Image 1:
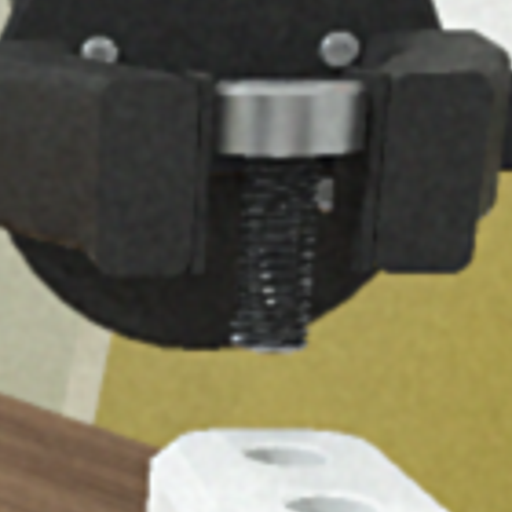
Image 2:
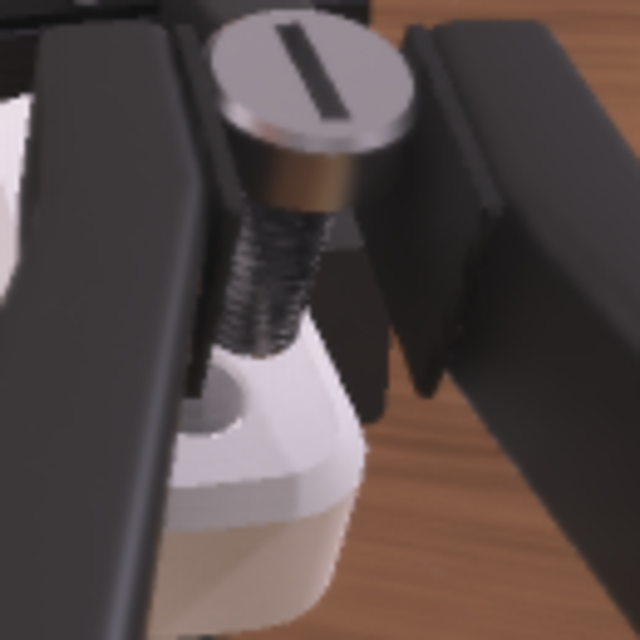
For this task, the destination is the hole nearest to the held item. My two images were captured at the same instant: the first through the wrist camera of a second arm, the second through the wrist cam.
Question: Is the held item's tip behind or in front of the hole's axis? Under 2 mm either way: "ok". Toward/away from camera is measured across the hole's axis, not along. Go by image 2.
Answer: ok

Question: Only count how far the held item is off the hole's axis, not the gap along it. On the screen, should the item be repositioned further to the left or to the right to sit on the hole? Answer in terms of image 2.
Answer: It should be repositioned further to the left.

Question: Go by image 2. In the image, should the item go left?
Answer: Yes

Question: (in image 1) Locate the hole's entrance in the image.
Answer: [286, 453]

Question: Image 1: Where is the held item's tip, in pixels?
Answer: [269, 345]

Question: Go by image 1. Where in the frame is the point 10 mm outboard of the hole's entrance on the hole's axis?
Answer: [296, 359]

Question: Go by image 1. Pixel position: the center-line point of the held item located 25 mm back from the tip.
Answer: [287, 92]

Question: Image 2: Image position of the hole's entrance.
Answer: [192, 390]

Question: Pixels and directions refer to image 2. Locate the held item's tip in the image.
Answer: [247, 323]

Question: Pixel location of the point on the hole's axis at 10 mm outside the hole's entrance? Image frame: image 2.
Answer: [208, 308]

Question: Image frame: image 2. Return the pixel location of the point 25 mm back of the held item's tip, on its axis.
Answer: [309, 81]

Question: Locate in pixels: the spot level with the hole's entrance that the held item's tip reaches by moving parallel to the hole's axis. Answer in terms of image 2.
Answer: [227, 412]

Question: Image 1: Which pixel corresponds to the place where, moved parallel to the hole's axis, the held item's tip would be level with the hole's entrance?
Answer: [260, 446]

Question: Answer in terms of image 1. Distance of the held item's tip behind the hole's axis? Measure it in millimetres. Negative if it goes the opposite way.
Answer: 2.0
